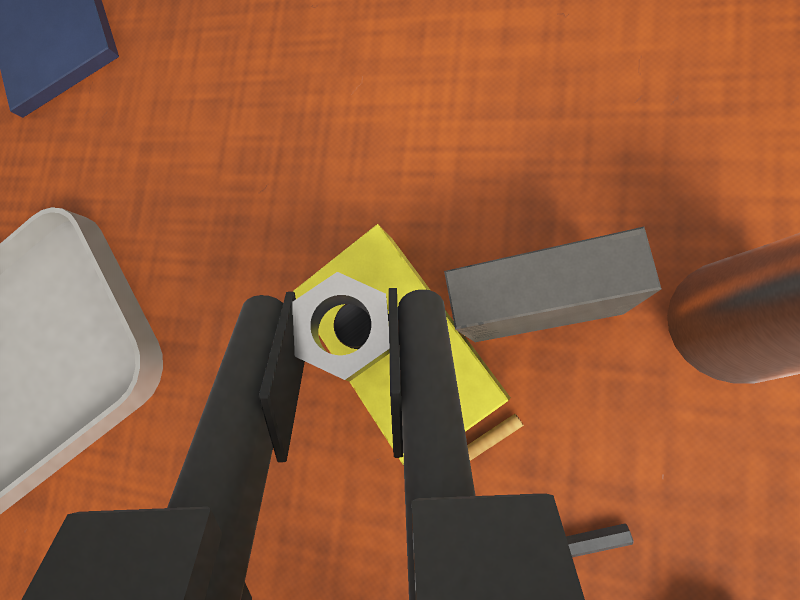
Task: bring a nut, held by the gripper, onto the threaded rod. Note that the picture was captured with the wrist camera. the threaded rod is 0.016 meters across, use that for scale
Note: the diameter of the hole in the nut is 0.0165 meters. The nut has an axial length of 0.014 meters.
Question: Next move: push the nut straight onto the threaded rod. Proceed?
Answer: No. Tilt the nut's tail end 6 degrees toward the bottom of the picture and 13 degrees further from the camera, pivoting on its leading end. Move the nut 3 mm toward the top of the picture and 3 mm further from the camera. Then slide it straight on.
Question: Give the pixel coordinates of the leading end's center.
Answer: (346, 331)
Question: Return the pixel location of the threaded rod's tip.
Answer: (355, 324)
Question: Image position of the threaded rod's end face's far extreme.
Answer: (335, 318)
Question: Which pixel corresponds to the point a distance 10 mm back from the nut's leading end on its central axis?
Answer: (342, 326)
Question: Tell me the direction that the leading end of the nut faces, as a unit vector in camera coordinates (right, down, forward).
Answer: [0.00, 0.19, 0.98]
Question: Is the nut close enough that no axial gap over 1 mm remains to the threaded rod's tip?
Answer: No
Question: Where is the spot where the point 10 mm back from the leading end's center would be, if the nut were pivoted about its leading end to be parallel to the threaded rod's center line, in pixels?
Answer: (333, 328)
